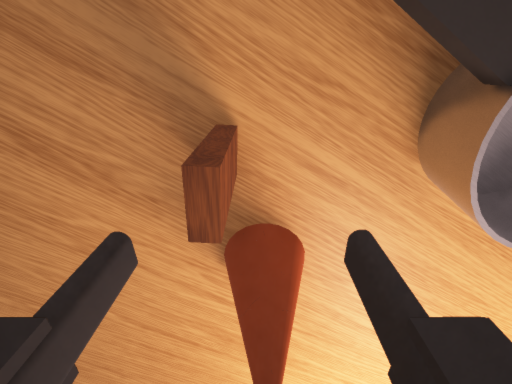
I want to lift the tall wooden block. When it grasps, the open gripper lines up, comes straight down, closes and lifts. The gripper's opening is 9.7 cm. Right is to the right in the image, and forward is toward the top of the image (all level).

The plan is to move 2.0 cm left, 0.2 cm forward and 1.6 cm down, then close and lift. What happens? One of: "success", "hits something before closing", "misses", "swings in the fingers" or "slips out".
success

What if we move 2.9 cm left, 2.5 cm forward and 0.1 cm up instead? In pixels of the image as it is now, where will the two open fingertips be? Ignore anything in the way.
(53, 202) and (284, 199)

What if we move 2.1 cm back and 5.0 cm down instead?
(175, 225) and (316, 224)
